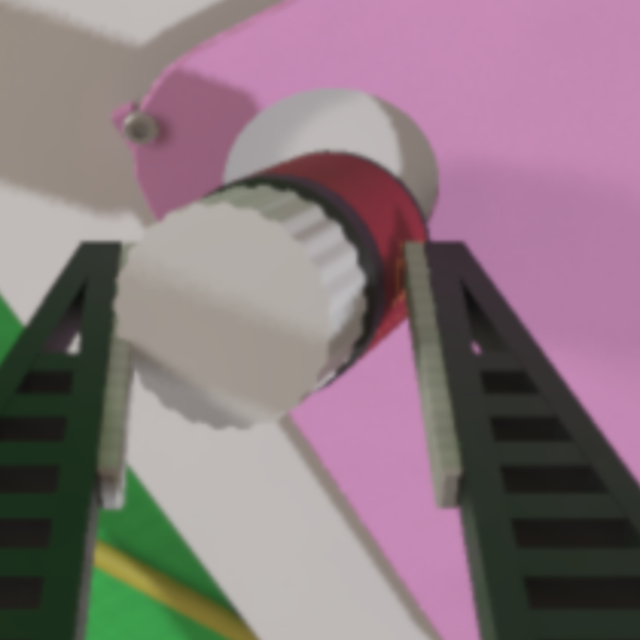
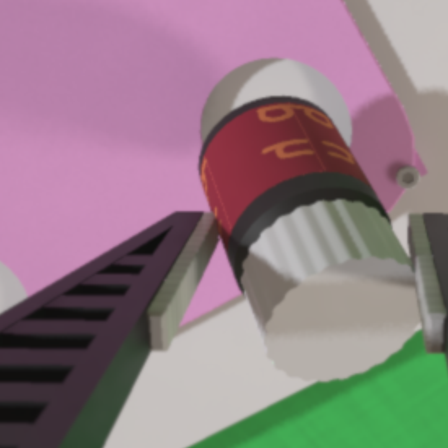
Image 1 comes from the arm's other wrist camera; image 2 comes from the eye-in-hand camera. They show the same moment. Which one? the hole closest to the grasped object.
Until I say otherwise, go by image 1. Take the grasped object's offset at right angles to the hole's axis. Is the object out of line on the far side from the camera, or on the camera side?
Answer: On the far side from the camera, 0.7 mm.

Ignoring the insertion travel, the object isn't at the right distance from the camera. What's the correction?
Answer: Bring it closer to the camera.

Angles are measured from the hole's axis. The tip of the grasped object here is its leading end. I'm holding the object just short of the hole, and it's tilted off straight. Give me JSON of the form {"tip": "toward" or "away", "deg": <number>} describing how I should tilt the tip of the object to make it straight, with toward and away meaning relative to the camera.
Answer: {"tip": "toward", "deg": 21}

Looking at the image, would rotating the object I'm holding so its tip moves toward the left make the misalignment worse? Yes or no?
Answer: No

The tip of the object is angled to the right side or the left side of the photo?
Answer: It is angled to the right side.

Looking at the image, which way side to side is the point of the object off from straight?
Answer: Right
